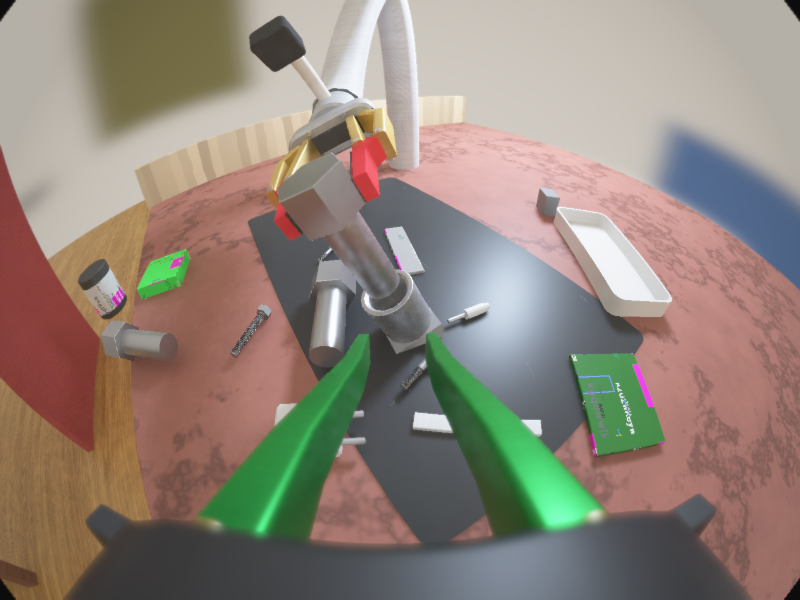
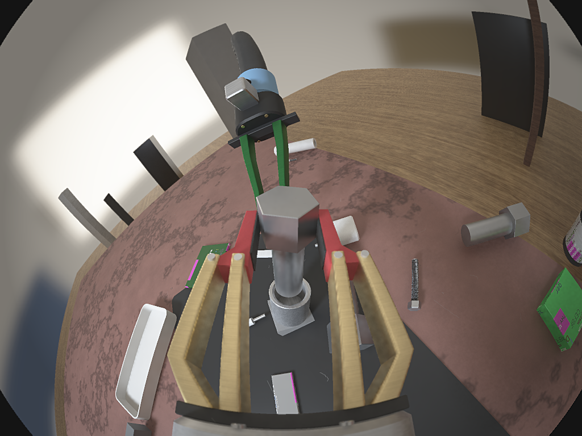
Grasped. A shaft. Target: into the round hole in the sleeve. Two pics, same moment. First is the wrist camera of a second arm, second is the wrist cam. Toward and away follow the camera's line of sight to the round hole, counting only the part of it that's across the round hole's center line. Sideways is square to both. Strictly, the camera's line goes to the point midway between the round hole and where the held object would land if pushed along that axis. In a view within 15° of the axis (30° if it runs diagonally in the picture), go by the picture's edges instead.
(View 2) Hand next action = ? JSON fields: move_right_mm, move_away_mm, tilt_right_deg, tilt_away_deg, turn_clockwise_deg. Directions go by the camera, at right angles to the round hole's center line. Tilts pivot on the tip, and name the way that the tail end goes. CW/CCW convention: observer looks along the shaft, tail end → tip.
{"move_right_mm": 1.0, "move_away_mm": 0.0, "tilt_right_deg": 0, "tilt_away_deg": 0, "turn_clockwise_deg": 0}
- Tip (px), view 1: (382, 284)
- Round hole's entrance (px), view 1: (386, 291)
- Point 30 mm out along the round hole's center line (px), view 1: (366, 264)
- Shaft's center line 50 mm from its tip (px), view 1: (347, 233)
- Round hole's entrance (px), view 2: (290, 290)
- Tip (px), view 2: (288, 286)
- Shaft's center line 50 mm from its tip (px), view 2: (287, 249)
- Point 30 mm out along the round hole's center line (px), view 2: (289, 271)
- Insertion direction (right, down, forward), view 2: [0.01, 0.80, 0.60]
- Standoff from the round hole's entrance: 8 mm
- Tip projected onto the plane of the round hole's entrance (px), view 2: (288, 290)
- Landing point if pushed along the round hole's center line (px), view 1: (387, 290)
